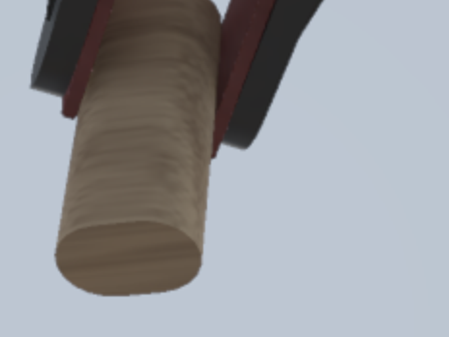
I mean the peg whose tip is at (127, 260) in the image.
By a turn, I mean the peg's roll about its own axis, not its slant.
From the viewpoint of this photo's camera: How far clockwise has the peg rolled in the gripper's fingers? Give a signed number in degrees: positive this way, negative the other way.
-31

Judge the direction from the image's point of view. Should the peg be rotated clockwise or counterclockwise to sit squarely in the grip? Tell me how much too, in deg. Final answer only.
31 degrees clockwise

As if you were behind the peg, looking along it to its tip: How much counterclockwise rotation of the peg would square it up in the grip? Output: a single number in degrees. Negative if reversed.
31

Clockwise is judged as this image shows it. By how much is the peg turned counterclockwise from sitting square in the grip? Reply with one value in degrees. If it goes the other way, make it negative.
31
